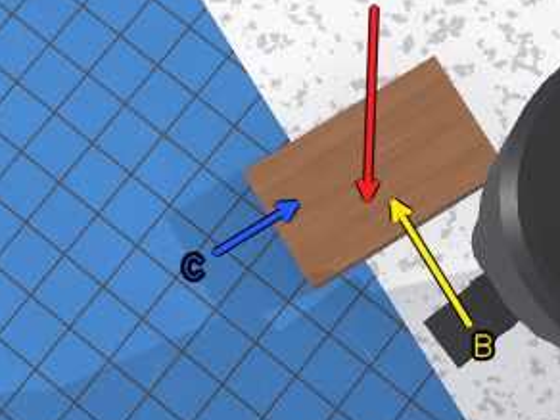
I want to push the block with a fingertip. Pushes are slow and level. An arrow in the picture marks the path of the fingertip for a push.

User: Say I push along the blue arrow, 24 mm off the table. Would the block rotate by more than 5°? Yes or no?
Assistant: No
